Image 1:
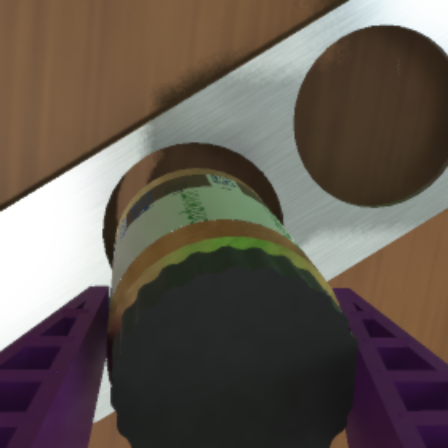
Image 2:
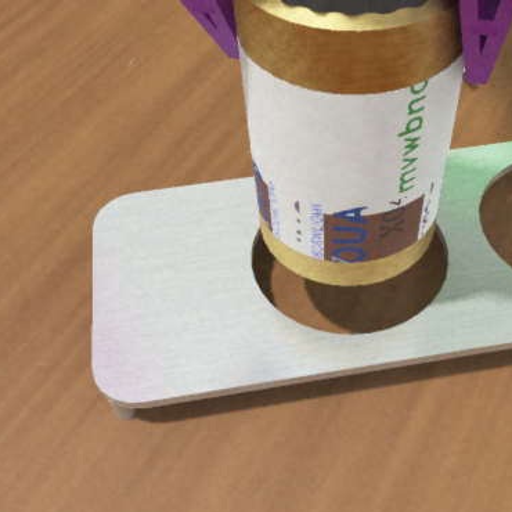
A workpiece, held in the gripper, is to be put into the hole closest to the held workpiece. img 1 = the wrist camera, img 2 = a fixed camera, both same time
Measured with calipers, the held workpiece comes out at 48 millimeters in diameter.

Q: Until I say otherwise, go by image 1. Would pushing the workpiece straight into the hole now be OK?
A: Yes. It's lined up and straight, so slide it straight in.
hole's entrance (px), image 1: [195, 233]
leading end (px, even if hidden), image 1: [196, 245]
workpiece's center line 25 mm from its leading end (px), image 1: [204, 273]
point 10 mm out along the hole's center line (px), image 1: [198, 242]
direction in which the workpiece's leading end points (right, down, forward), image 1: [-0.19, -0.30, 0.94]
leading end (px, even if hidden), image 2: [347, 222]
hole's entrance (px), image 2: [349, 252]
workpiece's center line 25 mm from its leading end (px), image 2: [349, 152]
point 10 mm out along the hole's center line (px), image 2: [350, 229]
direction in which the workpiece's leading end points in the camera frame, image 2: [0.01, 0.56, 0.83]
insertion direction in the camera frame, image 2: [0.01, 0.56, 0.83]
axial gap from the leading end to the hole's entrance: 1.29 cm
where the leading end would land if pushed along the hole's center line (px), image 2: [346, 252]
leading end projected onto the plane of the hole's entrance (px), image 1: [192, 234]
